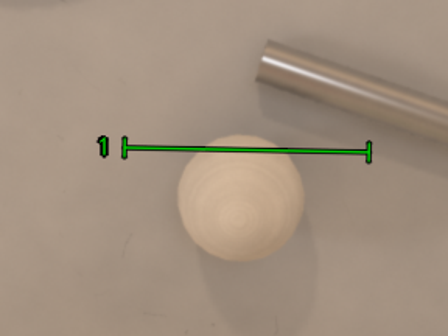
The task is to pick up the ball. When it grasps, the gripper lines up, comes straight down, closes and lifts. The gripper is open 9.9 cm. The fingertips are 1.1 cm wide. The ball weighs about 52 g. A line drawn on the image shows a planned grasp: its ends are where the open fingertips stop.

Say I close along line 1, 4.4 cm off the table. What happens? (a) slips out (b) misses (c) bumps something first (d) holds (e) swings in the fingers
a
